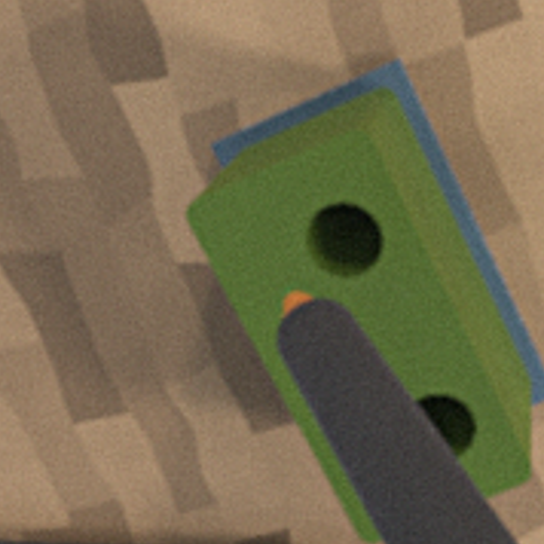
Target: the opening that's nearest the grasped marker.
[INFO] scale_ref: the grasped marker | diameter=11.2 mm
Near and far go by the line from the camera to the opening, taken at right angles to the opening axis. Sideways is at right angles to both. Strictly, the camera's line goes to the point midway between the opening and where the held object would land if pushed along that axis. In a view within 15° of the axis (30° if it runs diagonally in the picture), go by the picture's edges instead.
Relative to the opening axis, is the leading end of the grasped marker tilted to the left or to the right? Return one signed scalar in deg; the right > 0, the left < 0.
-20
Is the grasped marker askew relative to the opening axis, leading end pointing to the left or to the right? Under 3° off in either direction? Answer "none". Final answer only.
left
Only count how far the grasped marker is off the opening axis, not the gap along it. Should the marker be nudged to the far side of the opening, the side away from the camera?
No
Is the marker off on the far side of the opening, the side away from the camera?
Yes
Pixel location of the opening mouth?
[344, 240]
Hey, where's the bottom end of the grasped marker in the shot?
[289, 292]
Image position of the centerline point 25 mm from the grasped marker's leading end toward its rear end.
[328, 353]
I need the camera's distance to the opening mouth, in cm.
23.2 cm
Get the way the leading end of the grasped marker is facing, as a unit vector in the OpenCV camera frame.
[-0.37, -0.36, 0.86]
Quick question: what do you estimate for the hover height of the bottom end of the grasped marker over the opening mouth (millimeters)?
27.4
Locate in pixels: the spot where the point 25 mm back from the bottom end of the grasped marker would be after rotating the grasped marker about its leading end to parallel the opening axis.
[257, 349]
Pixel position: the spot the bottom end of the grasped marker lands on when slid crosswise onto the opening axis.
[321, 289]
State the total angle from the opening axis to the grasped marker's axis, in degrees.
21
